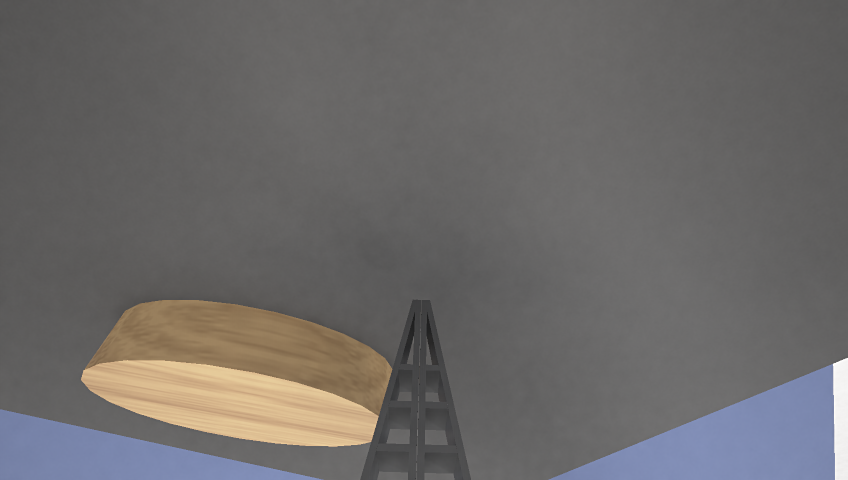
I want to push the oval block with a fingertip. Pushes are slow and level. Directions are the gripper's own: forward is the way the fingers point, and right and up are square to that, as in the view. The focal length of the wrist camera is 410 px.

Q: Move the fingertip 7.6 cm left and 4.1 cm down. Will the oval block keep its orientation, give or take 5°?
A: No

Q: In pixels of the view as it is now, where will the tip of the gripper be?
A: (234, 368)

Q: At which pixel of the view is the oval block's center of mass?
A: (256, 378)

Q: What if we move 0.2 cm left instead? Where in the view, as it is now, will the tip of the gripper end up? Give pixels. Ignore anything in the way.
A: (414, 310)
